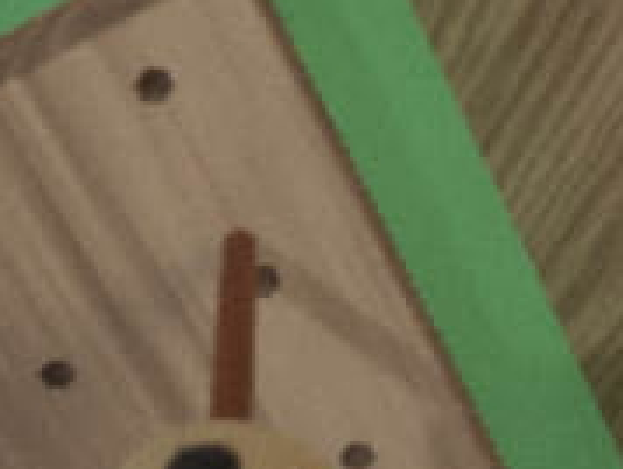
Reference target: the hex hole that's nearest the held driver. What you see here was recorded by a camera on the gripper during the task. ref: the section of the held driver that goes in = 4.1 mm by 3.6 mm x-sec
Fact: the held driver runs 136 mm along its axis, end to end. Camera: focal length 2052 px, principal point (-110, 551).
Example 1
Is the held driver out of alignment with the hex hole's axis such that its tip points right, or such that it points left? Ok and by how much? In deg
right, 3 degrees
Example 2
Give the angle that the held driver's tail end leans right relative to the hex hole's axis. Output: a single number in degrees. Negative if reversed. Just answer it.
-3
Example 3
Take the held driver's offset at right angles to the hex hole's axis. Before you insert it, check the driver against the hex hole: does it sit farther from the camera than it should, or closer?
Closer
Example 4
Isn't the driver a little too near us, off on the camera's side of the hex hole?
Yes
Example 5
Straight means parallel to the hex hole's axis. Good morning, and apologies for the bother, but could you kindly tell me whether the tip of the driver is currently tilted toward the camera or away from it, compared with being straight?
Away
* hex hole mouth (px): (261, 281)
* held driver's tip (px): (240, 245)
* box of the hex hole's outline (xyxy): [242, 266, 280, 297]
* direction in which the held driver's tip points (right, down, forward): [0.17, -0.44, 0.88]
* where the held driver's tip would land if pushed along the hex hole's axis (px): (239, 243)
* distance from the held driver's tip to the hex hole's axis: 5.6 mm
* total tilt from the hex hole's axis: 11 degrees
